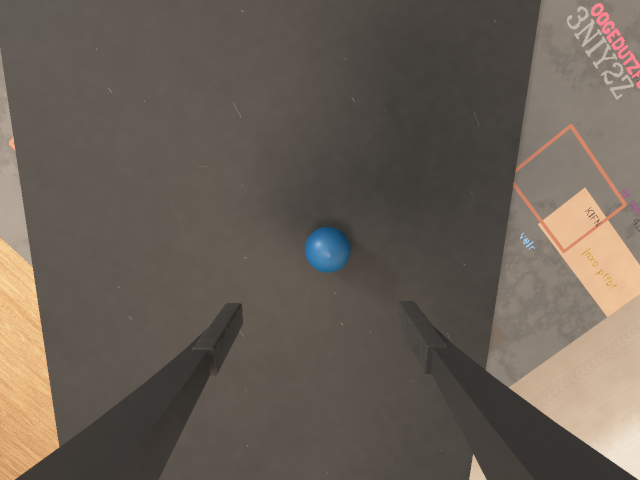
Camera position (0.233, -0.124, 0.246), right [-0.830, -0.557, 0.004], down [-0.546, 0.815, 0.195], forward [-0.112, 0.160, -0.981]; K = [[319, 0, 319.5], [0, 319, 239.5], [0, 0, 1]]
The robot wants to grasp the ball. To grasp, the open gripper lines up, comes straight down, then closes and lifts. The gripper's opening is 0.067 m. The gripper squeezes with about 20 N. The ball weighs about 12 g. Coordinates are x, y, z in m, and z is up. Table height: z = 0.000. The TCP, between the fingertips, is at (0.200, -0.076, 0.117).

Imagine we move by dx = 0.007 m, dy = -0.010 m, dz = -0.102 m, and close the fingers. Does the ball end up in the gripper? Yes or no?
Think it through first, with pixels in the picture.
Open fingertips: (274, 239) and (364, 238)
Their height above the table: 0.015 m
Way in: clear.
The fingers overlap it by 0.018 m from their tips.
Width at the pads: 0.031 m
Once gripped, the pads press on it about 20° from head-on.
Weight: about 12 g
Center of mass: (327, 249), 0.007 m horizontally from the middle of where it's gripped
The pads can hold that.
Answer: Yes

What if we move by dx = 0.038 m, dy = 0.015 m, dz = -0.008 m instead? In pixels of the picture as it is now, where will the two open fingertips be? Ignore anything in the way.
(156, 289) and (305, 287)

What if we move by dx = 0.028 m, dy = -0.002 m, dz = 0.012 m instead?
(175, 285) and (348, 283)

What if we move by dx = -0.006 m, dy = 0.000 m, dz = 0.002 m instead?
(254, 323) and (410, 321)

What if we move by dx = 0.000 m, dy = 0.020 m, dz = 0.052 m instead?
(164, 444) and (400, 441)
